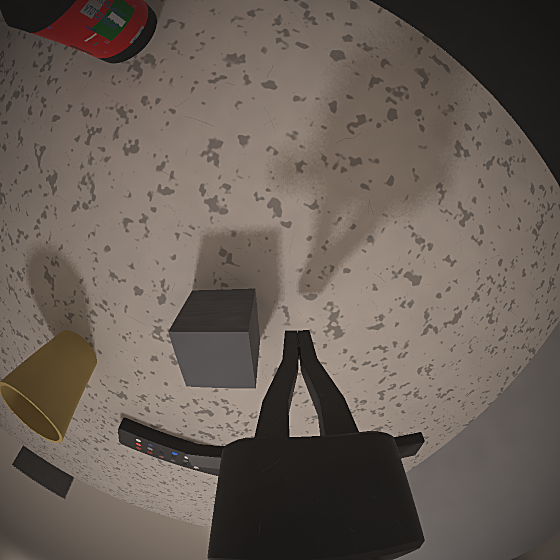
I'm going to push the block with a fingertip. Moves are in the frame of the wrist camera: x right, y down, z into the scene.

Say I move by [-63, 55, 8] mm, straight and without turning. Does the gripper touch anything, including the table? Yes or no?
Yes
